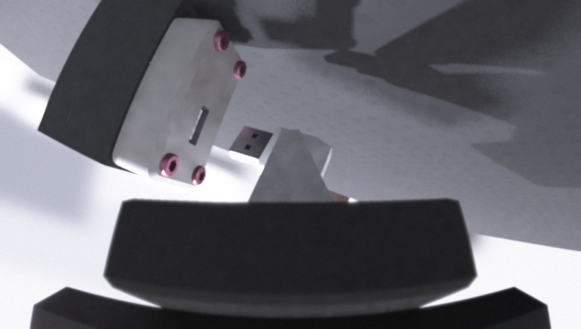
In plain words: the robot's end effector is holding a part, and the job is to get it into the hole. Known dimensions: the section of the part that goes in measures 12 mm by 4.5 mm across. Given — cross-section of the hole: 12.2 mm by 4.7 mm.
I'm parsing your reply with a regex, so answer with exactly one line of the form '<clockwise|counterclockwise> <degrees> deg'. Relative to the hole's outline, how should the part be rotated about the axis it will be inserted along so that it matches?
counterclockwise 26 deg
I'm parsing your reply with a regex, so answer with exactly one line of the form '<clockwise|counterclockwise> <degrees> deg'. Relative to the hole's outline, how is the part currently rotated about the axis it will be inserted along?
clockwise 26 deg
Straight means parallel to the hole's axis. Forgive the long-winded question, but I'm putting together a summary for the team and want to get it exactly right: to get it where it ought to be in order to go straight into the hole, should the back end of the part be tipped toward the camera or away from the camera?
Away
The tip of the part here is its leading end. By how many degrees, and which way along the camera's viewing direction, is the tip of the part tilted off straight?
3° away from the camera
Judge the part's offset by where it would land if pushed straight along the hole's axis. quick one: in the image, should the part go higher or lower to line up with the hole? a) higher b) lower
a
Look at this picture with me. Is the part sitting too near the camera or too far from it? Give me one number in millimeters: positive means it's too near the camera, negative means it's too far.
-15.7 mm
